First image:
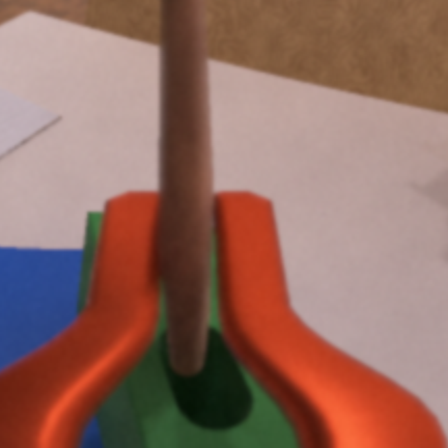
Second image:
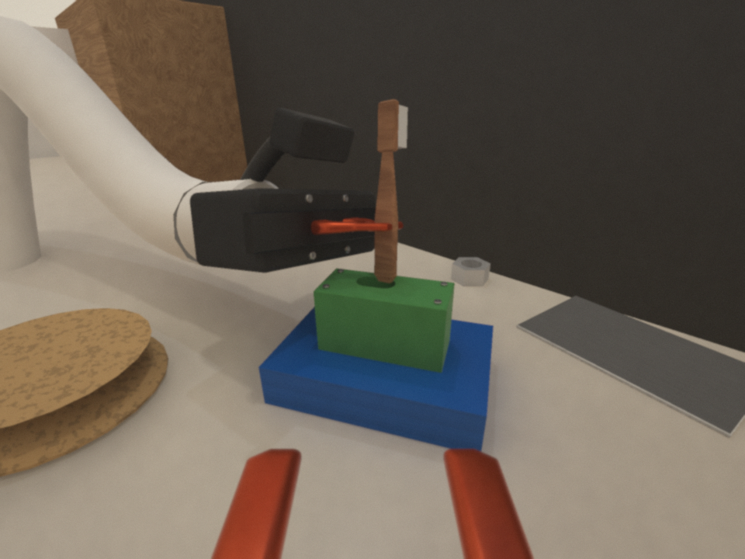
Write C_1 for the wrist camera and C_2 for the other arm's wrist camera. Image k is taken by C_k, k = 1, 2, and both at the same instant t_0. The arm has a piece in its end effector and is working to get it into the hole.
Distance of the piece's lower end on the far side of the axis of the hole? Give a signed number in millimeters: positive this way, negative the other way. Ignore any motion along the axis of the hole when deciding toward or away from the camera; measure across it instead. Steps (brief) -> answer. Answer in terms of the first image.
The first image: bottom at (191, 345), hole at (204, 372)
The second image: bottom at (385, 281), hole at (375, 282)
Let g be the gap along the axis, d the offset away from the first image's camera, and s the offset to the right in the first image
s ≈ -3.9 mm
In the first image it looks 3.7 mm out along the axis: 0.54 g + 0.84 d + 0.03 s = 3.7
In the second image it looks 0.4 mm out along the axis: 0.9 g - 0.36 d - 0.26 s = 0.4
Solving: g = 0.9 mm, d = 4.0 mm
Answer: 4.0

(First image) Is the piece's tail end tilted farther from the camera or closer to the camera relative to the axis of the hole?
Closer

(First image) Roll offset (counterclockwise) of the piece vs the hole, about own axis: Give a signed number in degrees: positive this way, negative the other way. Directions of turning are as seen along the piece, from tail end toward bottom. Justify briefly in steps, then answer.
Across its bottom, its midline runs from (182, 344) to (200, 346)
Matched to the hole, that would run from (182, 347) to (200, 343)
So it's rolled about 24° clockwise
Answer: -24

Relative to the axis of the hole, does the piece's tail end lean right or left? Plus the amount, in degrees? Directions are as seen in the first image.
Left, 9 degrees

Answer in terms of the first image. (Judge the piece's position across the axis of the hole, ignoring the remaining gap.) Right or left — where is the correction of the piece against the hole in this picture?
Right

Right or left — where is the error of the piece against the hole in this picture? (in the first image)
Left

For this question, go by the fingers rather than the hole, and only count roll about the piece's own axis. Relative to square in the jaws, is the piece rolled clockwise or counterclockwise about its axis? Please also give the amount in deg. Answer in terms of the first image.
Clockwise, 8 degrees

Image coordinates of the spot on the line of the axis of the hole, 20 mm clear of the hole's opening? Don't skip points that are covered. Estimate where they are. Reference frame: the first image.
(236, 305)

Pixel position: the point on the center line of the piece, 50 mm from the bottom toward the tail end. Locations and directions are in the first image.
(186, 118)

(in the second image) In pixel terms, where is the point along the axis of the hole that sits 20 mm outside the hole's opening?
(375, 250)

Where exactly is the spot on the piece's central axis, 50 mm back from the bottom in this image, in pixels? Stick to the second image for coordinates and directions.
(386, 193)

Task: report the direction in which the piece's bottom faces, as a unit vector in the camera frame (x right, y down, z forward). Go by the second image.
[-0.01, 0.98, 0.20]

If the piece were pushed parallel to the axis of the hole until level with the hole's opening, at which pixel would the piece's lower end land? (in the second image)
(385, 283)

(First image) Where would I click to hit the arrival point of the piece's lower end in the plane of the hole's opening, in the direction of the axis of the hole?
(190, 348)

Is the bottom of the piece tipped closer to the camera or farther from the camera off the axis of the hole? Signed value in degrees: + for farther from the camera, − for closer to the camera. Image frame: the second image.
-14

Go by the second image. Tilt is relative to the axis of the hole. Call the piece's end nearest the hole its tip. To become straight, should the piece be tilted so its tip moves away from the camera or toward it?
It should be tilted so its tip moves away from the camera.

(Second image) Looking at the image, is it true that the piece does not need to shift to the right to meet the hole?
Yes

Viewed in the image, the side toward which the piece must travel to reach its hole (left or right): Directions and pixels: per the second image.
Left

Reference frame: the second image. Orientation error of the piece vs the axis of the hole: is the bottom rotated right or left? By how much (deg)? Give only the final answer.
Left, 1 degree
